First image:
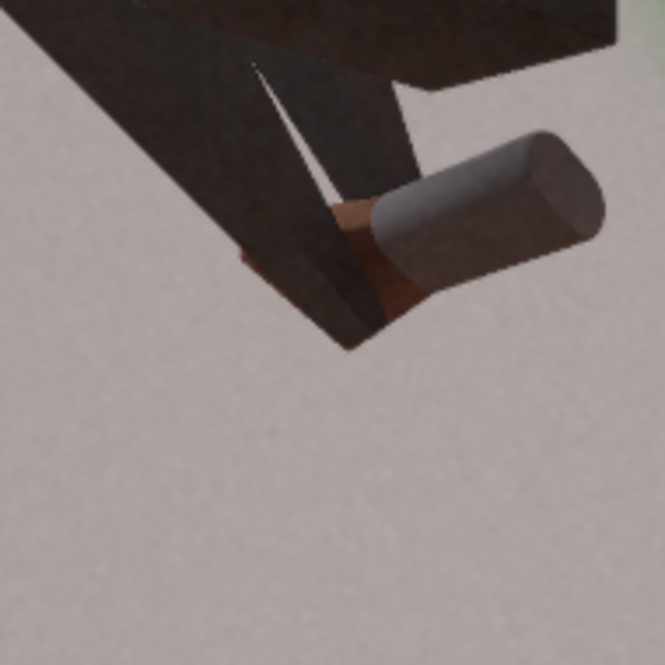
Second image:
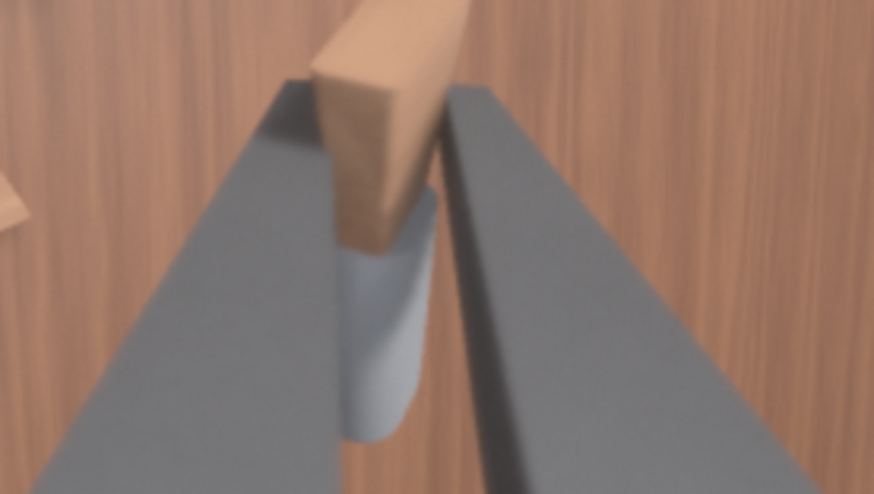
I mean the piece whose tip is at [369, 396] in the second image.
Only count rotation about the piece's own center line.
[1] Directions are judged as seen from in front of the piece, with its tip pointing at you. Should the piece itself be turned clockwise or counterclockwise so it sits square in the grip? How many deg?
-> 22° clockwise
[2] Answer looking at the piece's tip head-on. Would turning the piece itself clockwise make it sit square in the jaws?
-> Yes
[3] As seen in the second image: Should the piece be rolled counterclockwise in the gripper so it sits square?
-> Yes
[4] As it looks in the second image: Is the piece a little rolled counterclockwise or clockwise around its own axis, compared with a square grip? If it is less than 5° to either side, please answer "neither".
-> Clockwise
